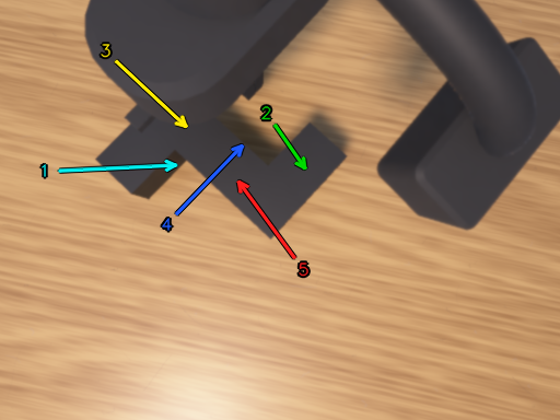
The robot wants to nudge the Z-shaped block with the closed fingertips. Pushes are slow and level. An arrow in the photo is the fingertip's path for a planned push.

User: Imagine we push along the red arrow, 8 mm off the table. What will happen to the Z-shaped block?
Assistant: It slides along with almost no turn.
